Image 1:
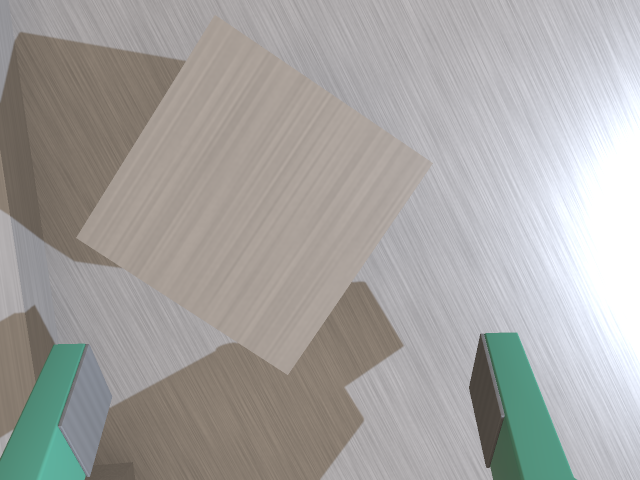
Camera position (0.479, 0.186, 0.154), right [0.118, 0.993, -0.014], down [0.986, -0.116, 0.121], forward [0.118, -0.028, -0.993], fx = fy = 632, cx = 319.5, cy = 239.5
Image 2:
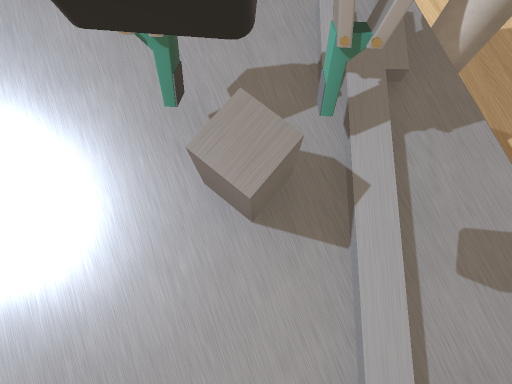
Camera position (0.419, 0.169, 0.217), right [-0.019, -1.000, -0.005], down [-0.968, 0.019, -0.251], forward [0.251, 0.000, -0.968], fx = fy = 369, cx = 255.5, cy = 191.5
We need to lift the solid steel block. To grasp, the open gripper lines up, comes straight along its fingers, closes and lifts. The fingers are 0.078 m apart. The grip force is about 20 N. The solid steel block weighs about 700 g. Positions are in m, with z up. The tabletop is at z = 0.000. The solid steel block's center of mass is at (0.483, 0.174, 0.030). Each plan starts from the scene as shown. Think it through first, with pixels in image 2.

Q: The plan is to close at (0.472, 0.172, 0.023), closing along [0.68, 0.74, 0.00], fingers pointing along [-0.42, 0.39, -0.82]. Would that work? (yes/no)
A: Open fingertips: (198, 142) and (305, 233)
Their height above the table: 0.023 m
Way in: clear.
The fingers overlap it by 0.046 m from their tips.
Width at the pads: 0.037 m
Once gripped, the pads press on it head-on.
Weight: about 700 g
Center of mass: (246, 162)
The pads can hold that.
Answer: yes

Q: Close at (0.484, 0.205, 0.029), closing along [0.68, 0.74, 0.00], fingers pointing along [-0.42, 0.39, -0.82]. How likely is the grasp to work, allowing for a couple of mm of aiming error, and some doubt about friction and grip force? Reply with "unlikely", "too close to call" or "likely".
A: Open fingertips: (138, 119) and (242, 210)
Their height above the table: 0.029 m
Way in: a finger hits the solid steel block at (293, 147).
Answer: unlikely
